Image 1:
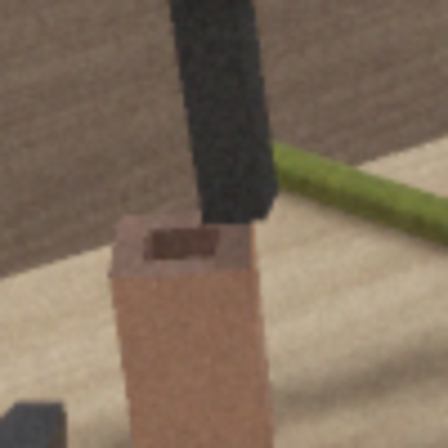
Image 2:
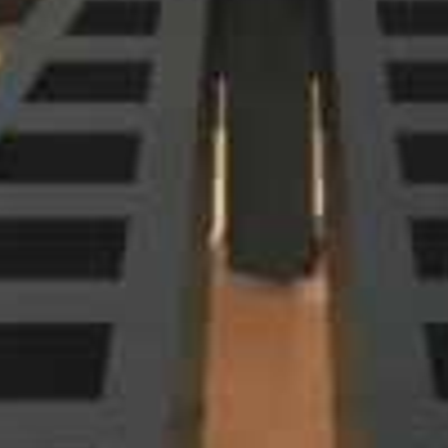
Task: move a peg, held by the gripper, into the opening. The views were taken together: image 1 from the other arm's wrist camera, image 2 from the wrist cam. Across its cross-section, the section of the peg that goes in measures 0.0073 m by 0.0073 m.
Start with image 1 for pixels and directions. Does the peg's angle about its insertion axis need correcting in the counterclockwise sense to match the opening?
Yes.
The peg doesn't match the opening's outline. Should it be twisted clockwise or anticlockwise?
anticlockwise
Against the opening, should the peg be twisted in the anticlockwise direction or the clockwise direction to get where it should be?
anticlockwise
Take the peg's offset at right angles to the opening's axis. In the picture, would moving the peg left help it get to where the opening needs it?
Yes
